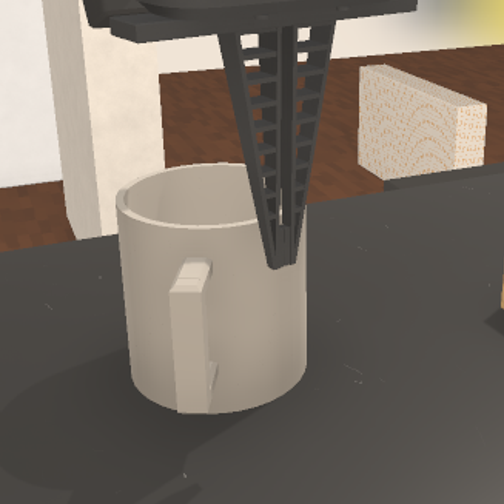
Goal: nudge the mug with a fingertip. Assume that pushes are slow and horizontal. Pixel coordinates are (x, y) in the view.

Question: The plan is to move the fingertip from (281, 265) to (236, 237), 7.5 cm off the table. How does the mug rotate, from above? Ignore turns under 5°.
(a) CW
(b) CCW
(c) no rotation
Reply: c
